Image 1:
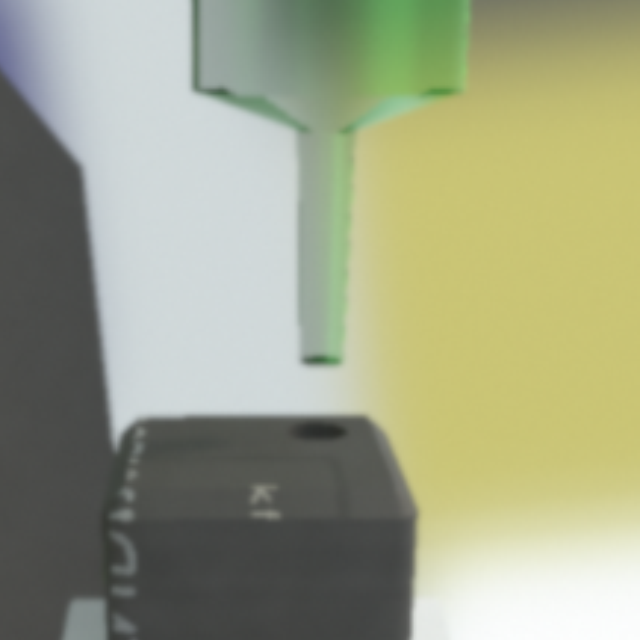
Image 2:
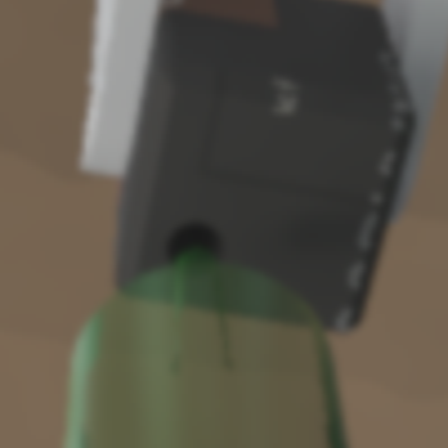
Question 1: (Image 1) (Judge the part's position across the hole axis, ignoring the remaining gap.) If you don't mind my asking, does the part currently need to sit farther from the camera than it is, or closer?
farther
